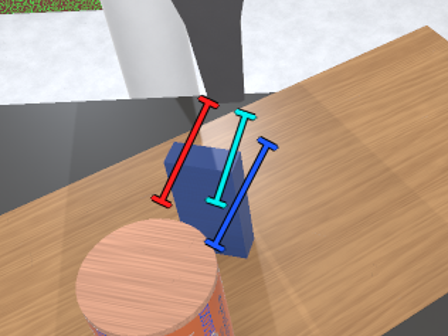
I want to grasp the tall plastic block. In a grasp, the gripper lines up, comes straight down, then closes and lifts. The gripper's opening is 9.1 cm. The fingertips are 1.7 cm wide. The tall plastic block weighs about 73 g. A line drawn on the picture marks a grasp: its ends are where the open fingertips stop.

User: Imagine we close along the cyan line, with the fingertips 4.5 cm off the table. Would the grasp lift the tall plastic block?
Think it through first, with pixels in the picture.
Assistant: Open fingertips: (216, 202) and (245, 114)
Way in: a finger hits the tall plastic block at (196, 154).
Answer: No
